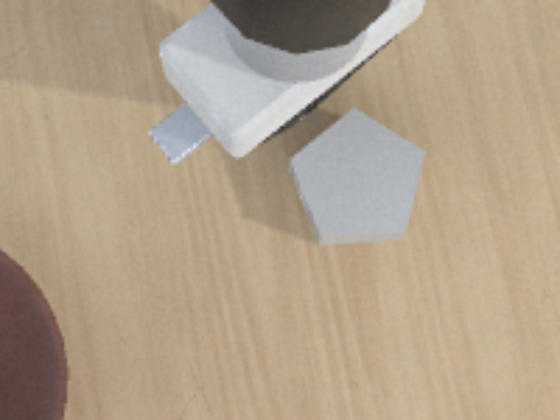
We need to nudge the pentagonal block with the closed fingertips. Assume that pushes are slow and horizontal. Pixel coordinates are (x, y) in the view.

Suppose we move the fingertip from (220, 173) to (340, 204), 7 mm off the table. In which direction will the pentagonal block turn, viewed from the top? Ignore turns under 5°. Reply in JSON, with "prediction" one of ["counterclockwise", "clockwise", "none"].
{"prediction": "counterclockwise"}
